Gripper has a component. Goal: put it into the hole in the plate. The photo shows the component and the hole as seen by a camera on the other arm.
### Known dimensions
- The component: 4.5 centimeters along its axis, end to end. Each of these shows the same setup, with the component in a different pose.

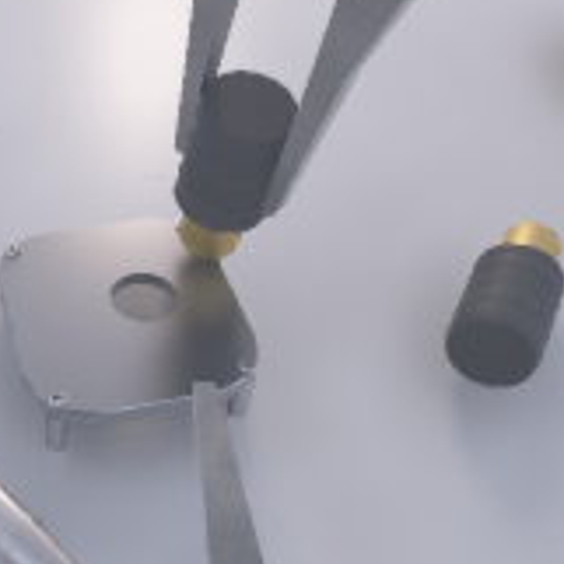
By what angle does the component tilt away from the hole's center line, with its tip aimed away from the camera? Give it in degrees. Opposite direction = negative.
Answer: 8

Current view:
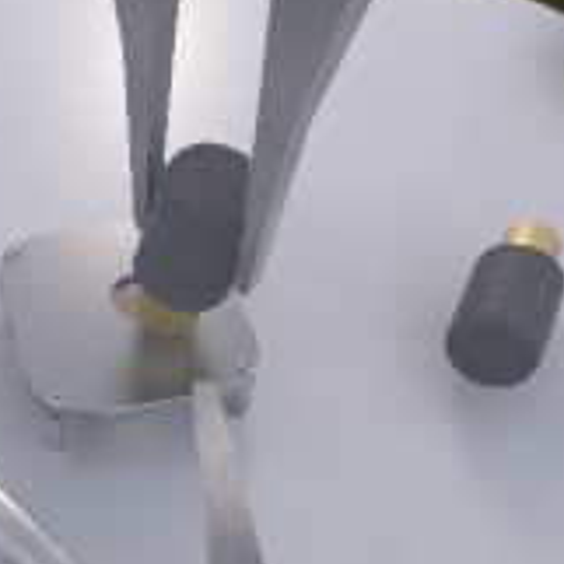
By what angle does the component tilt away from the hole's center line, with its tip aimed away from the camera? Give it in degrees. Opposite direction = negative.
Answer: 6

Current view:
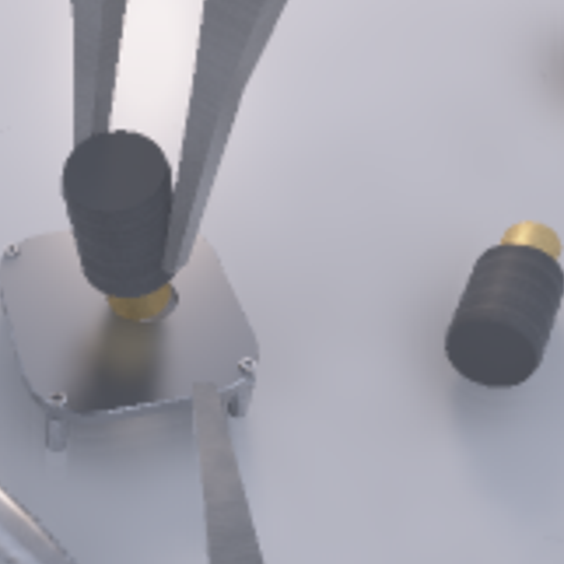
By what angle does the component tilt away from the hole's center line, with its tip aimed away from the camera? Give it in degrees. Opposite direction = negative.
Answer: 11

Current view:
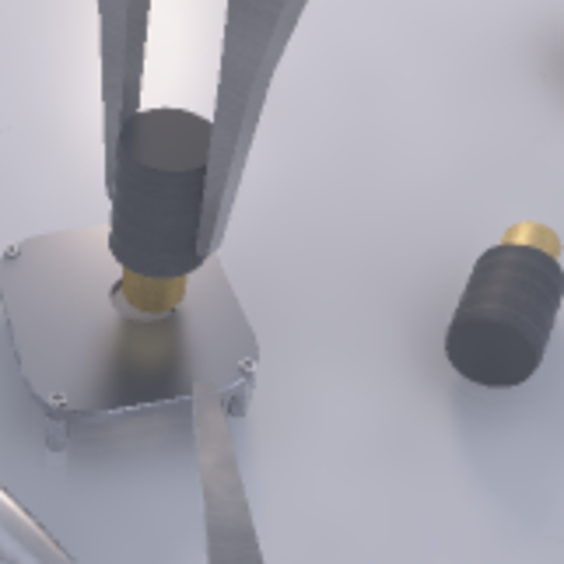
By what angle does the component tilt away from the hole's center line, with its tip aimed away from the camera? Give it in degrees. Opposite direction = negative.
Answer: 0
